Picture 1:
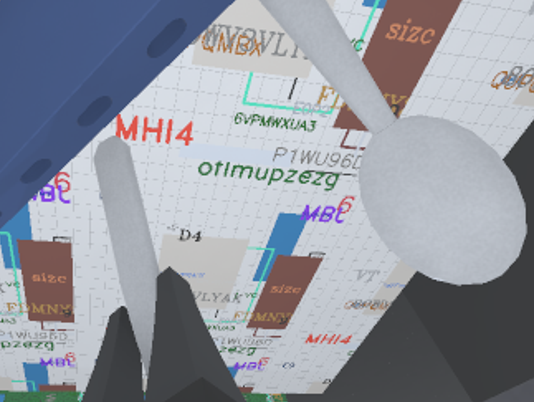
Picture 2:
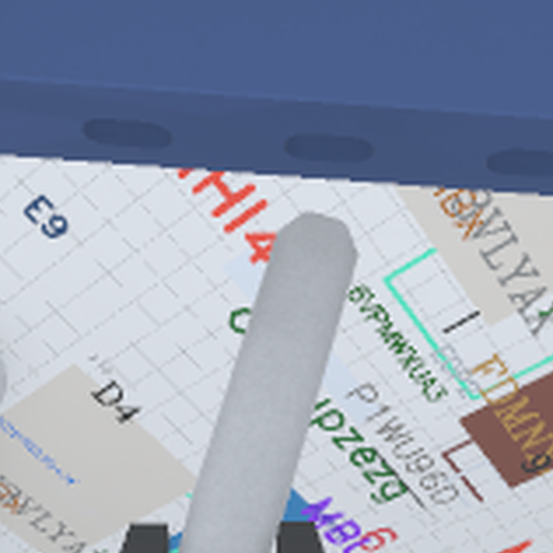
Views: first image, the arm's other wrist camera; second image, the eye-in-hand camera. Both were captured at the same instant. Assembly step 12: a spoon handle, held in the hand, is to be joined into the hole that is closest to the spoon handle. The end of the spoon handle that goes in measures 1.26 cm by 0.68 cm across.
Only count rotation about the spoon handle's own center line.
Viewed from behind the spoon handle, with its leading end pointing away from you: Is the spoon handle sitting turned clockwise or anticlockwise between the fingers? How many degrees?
Clockwise, 2.4°

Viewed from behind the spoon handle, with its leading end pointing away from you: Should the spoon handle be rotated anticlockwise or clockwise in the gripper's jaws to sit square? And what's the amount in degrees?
Anticlockwise, 2.4°

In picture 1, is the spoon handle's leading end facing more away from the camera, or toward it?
Away

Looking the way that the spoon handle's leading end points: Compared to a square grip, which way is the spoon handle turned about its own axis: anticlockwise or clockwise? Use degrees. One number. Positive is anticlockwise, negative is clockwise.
-2.4
